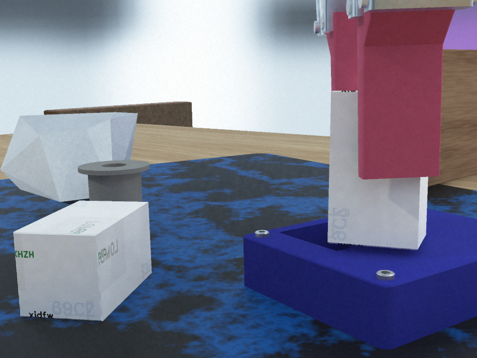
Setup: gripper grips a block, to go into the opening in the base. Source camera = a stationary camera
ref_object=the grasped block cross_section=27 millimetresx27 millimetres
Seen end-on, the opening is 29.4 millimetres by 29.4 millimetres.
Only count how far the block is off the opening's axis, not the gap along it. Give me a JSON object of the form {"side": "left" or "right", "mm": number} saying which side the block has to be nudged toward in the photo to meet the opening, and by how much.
{"side": "left", "mm": 13.1}
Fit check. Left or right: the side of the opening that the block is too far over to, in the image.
Right
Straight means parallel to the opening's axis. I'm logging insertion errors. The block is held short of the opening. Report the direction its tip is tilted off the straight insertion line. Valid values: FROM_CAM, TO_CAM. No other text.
TO_CAM
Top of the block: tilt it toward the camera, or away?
Toward
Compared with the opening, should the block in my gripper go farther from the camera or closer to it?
It should go farther from the camera.
